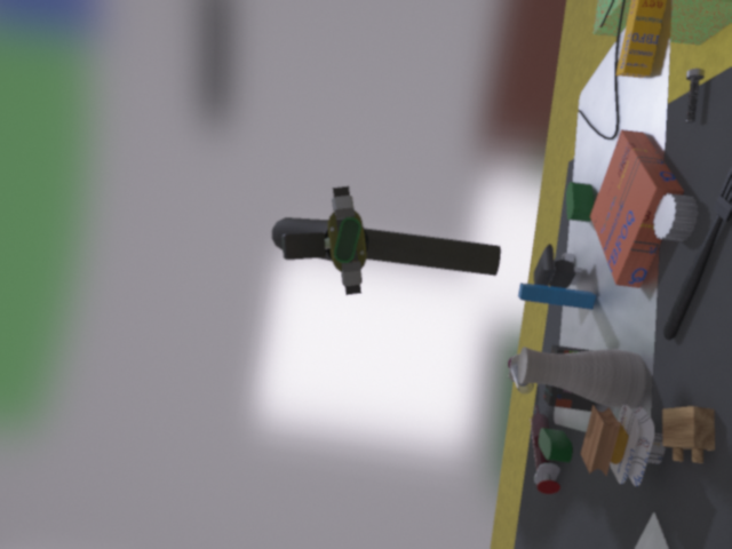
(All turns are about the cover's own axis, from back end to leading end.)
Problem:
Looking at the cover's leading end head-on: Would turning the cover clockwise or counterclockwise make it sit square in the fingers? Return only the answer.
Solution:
counterclockwise
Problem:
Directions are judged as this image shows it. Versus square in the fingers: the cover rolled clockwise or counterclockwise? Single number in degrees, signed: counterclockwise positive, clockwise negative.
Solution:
-21
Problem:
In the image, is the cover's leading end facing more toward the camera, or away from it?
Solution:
toward
